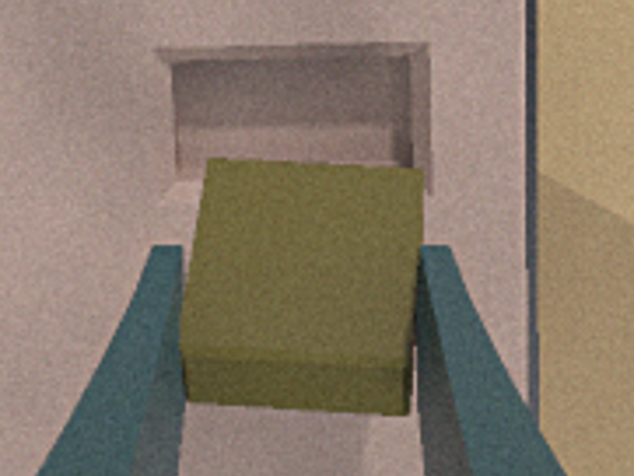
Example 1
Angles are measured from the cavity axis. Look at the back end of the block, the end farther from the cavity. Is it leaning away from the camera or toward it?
Away
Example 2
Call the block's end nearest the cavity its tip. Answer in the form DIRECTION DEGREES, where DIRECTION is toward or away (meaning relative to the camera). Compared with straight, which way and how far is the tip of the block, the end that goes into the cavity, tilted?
toward 33
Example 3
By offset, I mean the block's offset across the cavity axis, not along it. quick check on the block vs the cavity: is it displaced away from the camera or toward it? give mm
away from the camera, 4.1 mm
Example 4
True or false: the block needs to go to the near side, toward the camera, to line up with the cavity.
True
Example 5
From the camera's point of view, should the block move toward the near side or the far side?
Toward the near side.
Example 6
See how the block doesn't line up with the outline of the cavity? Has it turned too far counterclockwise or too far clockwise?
clockwise
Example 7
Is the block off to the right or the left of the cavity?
It's off to the right.
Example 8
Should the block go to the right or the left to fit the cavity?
It should go to the left.
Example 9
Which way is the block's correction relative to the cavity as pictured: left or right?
Left
